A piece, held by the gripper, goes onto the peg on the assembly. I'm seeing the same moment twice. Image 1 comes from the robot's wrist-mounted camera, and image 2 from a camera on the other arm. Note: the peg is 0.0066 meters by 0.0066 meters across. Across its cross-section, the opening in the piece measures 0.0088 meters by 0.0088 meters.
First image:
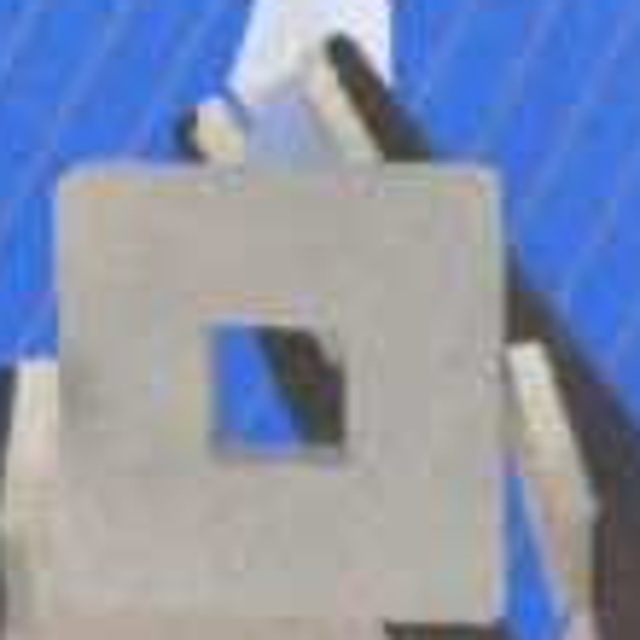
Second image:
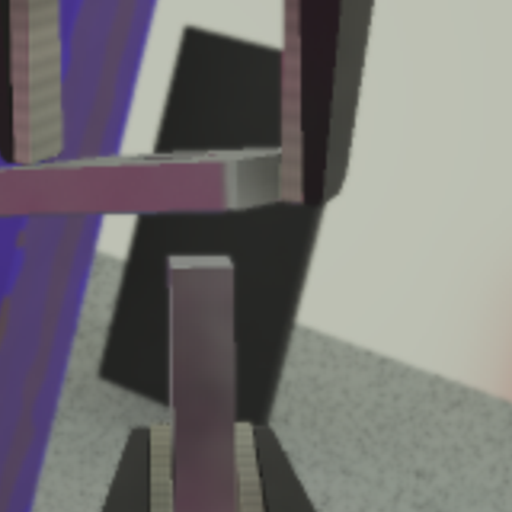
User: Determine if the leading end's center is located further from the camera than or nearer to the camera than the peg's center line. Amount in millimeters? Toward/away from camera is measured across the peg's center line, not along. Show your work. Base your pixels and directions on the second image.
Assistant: The second image: leading end at (167, 202), peg at (200, 261)
The first image: leading end at (286, 377), peg at (290, 238)
Let g be the gap along the axis, d the offset away from the second image's camera, and s the offset to the right in the second image
s ≈ -3.4 mm
In the second image it looks 6.2 mm out along the axis: 0.98 g + 0.19 d = 6.2
In the first image it looks 8.8 mm out along the axis: 0.26 g - 0.78 d - 0.58 s = 8.8
Solving: g = 7.5 mm, d = -6.2 mm
Final answer: nearer, 6.2 mm
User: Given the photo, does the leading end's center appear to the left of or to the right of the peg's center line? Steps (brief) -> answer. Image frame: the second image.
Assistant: Leading end at (167, 202), peg at (200, 261)
Gap along the axis ≈ 7.5 mm
Pushed straight on, it lands at (168, 273)
Its miss has a component of 31.8 px to the left
Scale that way ≈ 9.38 px/mm
Offset = 31.8 / 9.38 = 3.4 mm
Final answer: left
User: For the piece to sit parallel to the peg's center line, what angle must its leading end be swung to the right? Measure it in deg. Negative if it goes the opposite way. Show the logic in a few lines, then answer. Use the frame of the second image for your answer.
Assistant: Leading end at (167, 202)
10 mm back along its center line: (161, 105)
If it were straight, that would be at (166, 106)
The difference has a component of 4.7 px to the left
At about 9.65 px/mm, that's 4.7 / 9.65 = 0.5 mm
Its tail end leans asin(0.5 / 10) = 3° that way, so its leading end points to the right
Final answer: -3
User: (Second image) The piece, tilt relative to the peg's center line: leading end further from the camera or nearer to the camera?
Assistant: nearer
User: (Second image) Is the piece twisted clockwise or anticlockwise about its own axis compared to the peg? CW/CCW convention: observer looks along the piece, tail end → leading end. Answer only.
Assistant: clockwise
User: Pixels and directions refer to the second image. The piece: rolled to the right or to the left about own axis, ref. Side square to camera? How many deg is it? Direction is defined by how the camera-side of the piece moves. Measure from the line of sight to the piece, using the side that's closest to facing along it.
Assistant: left, 28°
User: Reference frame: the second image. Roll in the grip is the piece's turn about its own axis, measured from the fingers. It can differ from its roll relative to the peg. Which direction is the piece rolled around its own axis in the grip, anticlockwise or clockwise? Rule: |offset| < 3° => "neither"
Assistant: neither
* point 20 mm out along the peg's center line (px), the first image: (277, 324)
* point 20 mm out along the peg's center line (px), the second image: (198, 78)
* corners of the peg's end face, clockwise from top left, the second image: (168, 256), (227, 255), (233, 266), (171, 268)
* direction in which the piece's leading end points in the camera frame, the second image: [0.06, 1.00, -0.01]
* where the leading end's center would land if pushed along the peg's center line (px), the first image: (290, 342)
